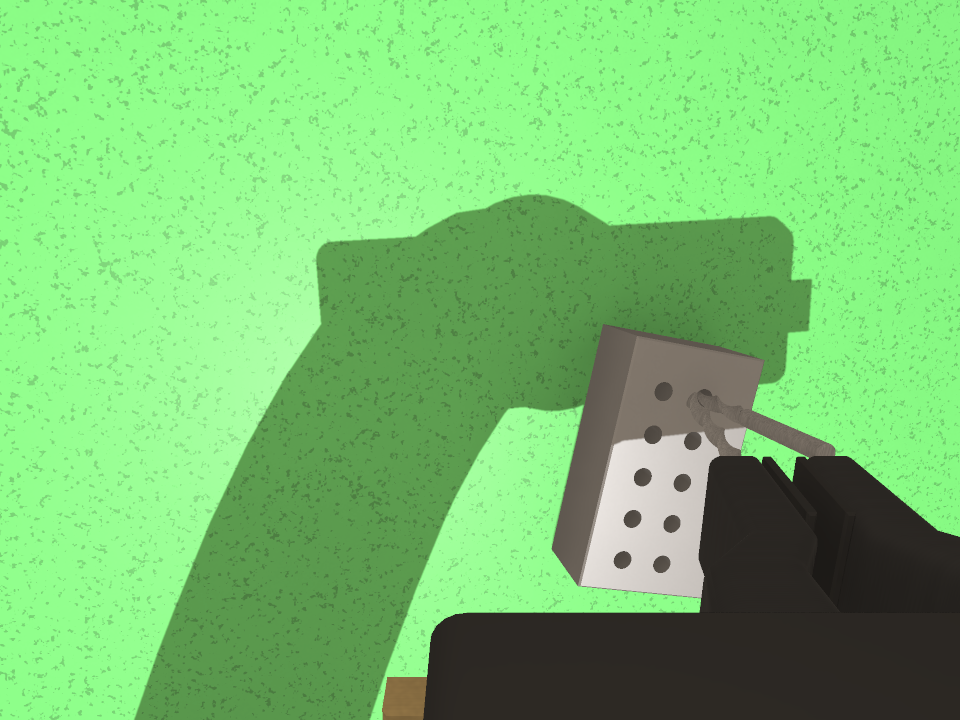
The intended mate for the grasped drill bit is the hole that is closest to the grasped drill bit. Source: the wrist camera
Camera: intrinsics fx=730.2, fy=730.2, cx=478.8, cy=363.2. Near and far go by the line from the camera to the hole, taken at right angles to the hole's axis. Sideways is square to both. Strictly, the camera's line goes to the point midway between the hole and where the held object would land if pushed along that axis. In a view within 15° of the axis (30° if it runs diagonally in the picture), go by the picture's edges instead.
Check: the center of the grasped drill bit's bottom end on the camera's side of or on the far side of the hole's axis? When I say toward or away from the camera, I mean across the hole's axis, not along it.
far side

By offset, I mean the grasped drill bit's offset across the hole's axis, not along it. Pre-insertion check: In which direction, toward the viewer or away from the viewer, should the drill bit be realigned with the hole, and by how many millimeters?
Toward the viewer, 2.7 mm

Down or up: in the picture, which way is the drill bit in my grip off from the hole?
up

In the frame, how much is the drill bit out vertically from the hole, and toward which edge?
1.3 mm, toward the top edge

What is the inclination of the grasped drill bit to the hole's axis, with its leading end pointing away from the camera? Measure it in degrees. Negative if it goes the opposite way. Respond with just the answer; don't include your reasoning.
7

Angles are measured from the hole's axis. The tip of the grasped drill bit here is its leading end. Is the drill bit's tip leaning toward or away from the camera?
It's leaning away from the camera.

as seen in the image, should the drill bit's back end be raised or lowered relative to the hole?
it should be raised.

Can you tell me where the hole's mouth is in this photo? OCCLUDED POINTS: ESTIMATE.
(663, 391)

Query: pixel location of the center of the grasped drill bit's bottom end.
(691, 399)

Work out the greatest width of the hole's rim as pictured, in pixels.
20 px

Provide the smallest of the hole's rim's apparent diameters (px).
18 px

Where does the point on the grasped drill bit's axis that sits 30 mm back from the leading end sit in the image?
(728, 451)

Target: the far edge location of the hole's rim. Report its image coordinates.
(671, 395)

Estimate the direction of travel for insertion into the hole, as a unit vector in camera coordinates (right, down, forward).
[-0.21, -0.18, 0.96]

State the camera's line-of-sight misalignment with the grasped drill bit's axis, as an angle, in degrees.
27 deg

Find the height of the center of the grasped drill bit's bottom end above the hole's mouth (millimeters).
10.2 mm

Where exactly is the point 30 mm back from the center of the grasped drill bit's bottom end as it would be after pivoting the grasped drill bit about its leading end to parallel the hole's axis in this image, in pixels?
(757, 430)

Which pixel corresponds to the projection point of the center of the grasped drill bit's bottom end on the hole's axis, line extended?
(681, 400)

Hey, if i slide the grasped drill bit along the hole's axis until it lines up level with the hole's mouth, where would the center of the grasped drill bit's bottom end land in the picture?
(673, 391)
